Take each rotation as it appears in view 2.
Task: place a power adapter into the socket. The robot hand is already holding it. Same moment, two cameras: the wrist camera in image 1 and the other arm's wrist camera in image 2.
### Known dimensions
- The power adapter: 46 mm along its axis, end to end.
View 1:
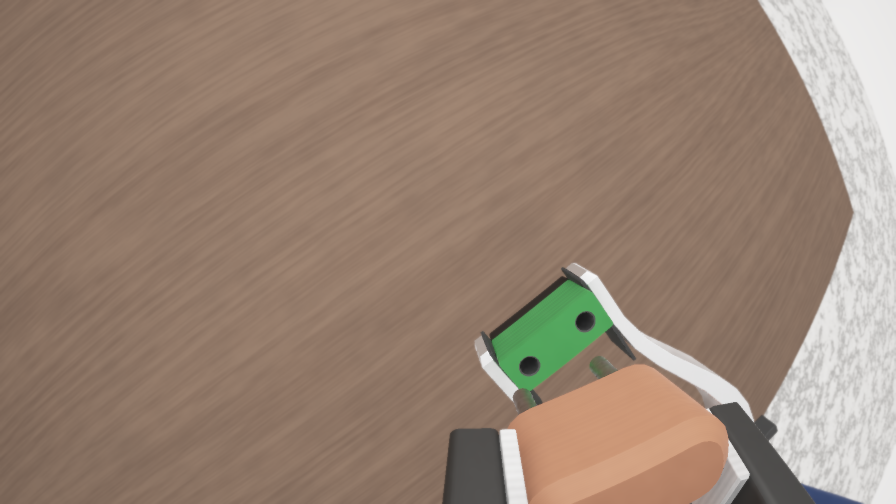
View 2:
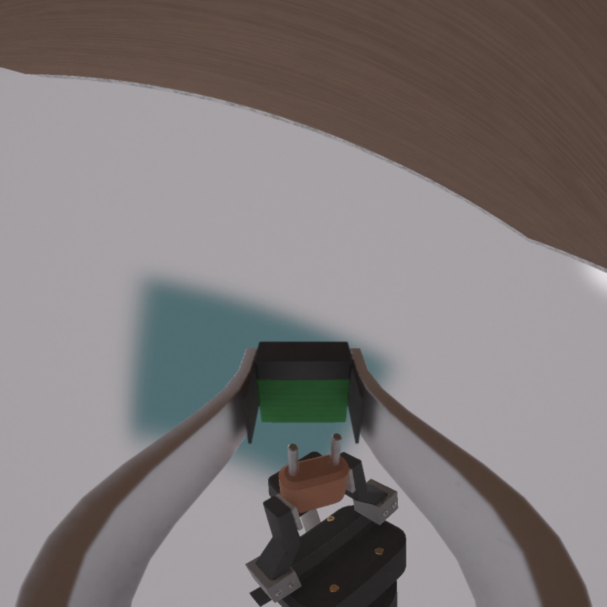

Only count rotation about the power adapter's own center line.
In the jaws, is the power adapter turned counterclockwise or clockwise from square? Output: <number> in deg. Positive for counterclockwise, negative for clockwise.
-22

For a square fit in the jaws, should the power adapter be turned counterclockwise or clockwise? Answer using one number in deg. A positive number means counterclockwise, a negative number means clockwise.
22
